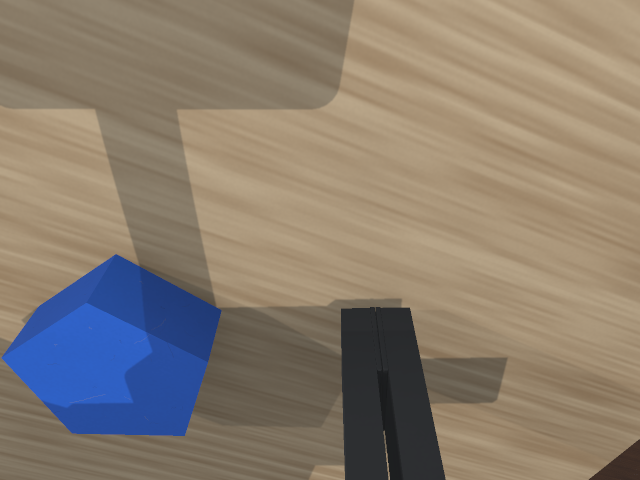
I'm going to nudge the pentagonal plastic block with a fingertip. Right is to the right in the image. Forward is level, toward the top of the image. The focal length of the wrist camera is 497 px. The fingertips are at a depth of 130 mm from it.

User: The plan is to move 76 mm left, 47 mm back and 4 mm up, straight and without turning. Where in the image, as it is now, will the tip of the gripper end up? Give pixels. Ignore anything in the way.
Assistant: (116, 455)

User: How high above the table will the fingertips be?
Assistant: 9 mm

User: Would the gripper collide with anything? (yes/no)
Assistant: yes
